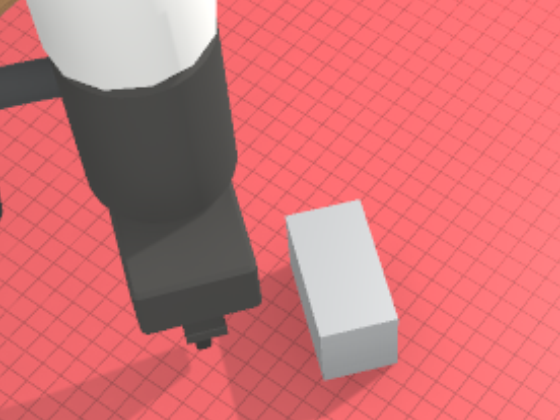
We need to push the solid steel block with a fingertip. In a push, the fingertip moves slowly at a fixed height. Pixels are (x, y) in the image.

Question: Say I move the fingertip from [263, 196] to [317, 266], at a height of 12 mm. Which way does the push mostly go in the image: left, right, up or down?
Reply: down

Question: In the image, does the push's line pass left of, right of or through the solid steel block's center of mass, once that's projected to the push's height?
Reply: Through it

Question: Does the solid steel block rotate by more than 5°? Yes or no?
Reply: No
